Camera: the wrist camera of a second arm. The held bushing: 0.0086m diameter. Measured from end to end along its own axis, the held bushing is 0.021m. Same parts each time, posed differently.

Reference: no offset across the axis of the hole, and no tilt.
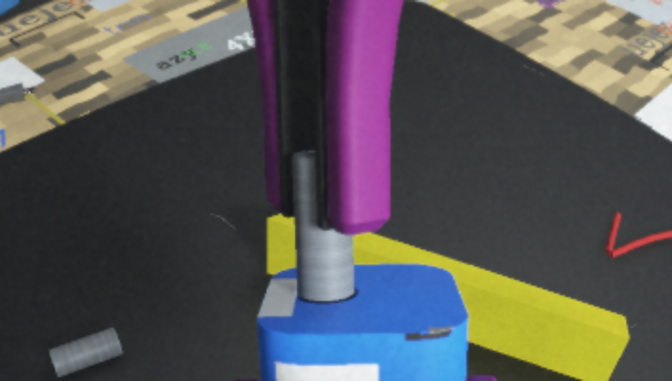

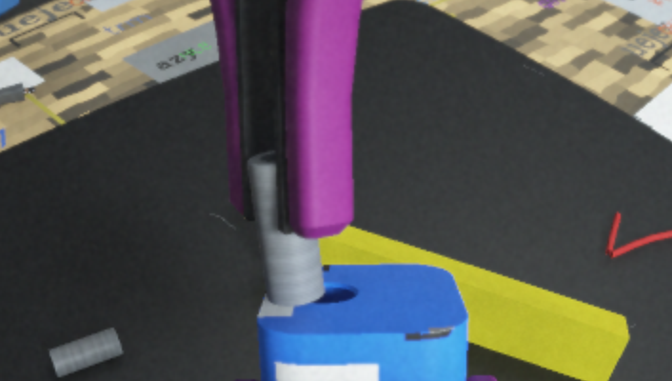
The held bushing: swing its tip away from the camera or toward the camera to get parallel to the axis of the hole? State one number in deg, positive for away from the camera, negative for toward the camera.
-5

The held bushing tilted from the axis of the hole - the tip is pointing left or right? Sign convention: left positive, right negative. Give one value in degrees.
-5

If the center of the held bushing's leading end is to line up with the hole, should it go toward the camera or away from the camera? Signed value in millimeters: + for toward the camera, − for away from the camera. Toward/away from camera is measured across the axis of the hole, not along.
-2
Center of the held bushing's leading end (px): (295, 293)

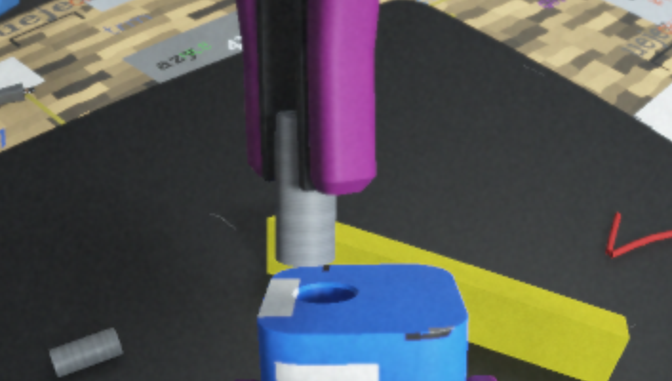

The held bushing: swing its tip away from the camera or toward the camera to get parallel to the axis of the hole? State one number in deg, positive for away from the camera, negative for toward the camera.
-1

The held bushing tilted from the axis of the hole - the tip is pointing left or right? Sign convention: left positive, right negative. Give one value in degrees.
3

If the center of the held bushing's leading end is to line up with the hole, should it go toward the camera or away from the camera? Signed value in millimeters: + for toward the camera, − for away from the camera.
-3
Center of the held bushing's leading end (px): (304, 257)

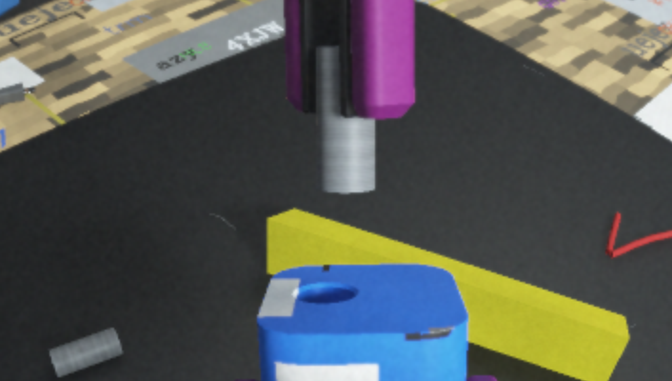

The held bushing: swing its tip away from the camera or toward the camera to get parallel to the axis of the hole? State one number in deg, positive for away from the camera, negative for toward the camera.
1

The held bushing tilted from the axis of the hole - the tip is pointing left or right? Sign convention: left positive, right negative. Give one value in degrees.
1

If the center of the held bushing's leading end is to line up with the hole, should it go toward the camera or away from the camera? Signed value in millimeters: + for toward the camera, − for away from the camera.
2
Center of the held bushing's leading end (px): (346, 188)

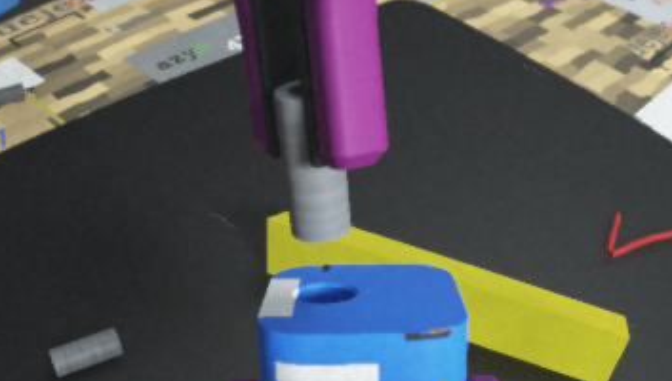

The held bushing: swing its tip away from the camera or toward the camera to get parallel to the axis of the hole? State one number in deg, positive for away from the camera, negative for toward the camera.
-15

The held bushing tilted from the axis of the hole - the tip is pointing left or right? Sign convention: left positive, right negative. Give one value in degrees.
-4

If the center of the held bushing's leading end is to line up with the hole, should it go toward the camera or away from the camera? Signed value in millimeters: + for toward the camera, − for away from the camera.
-3
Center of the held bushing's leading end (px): (320, 228)

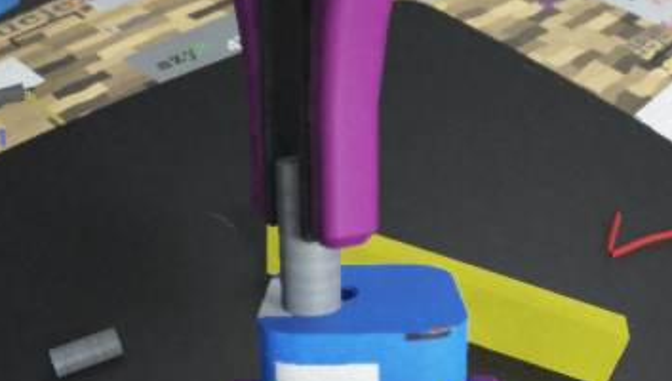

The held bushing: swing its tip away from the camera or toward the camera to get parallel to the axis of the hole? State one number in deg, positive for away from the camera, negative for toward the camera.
-1

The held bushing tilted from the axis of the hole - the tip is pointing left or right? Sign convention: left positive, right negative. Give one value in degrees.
1

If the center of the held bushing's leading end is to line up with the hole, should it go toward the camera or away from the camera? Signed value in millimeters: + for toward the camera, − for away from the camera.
-6
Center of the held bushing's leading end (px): (311, 305)
